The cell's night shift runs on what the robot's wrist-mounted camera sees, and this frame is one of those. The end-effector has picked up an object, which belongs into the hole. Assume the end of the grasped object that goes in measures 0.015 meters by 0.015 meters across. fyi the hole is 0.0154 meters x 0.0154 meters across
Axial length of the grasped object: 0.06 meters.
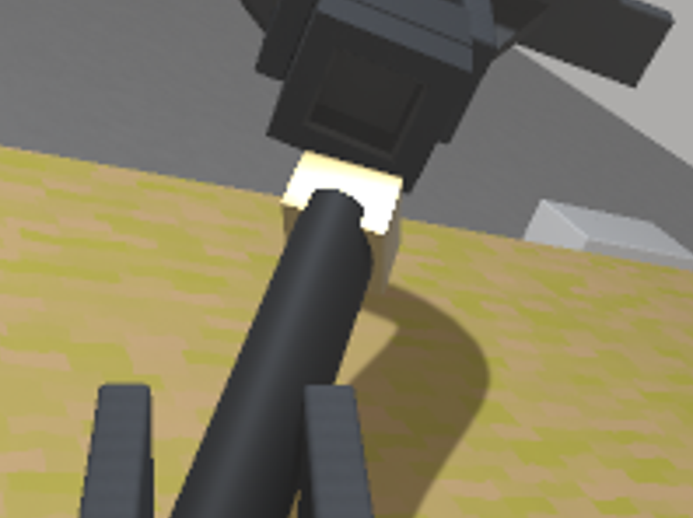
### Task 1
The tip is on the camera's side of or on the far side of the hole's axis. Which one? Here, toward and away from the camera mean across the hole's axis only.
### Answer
far side

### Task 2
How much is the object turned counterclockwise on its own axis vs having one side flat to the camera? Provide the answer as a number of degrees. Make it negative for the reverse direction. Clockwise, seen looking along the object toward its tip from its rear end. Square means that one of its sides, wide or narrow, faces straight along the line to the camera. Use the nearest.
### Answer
+13

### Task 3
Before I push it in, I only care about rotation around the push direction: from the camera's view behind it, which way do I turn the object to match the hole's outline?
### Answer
Clockwise

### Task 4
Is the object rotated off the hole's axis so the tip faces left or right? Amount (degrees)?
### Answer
10 deg right

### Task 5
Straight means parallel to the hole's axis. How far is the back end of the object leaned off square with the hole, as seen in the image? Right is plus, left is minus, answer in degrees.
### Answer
-10°

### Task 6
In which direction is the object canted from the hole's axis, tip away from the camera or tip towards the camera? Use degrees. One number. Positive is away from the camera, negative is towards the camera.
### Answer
-18

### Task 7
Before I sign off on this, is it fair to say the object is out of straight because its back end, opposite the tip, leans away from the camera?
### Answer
Yes
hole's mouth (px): (364, 105)
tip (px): (354, 194)
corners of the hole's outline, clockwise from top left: (338, 52), (424, 87), (390, 156), (307, 122)
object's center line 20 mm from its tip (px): (309, 310)
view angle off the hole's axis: 33 deg
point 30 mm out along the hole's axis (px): (344, 219)
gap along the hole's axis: 21.7 mm
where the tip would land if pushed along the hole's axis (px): (367, 115)
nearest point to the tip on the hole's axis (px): (351, 183)
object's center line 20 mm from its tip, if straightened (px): (338, 288)
